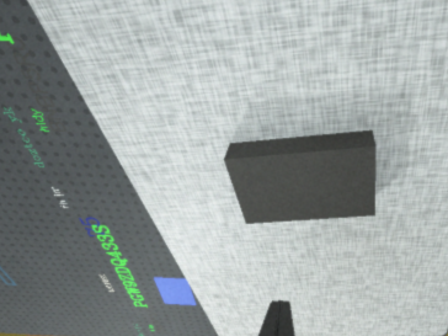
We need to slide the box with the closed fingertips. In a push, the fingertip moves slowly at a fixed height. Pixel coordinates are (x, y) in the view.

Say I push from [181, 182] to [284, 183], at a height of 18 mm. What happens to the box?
It slides along with almost no turn.
